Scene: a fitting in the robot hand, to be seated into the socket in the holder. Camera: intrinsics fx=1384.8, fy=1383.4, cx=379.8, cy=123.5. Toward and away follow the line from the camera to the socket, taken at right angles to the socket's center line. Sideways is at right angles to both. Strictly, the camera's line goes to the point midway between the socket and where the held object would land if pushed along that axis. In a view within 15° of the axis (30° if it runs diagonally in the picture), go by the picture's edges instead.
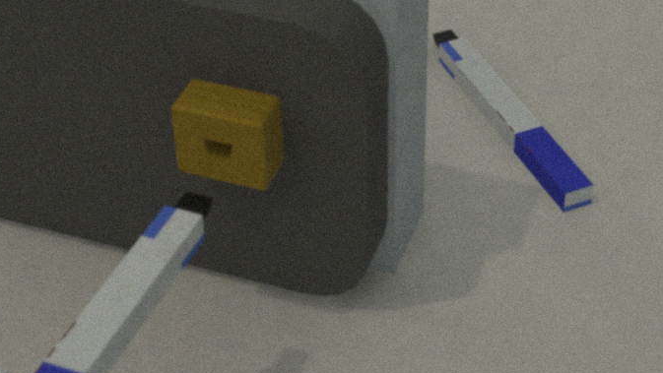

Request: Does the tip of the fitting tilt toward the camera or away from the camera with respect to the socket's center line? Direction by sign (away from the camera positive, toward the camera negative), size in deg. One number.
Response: 1
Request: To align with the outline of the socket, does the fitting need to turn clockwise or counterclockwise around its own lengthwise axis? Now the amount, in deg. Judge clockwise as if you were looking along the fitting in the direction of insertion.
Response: 0 degrees
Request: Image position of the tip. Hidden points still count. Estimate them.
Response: (200, 200)
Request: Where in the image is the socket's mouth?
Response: (218, 149)
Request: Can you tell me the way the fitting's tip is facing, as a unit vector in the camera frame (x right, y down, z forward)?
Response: [0.35, -0.56, 0.75]
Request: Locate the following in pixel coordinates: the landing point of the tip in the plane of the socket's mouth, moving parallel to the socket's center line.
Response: (230, 156)
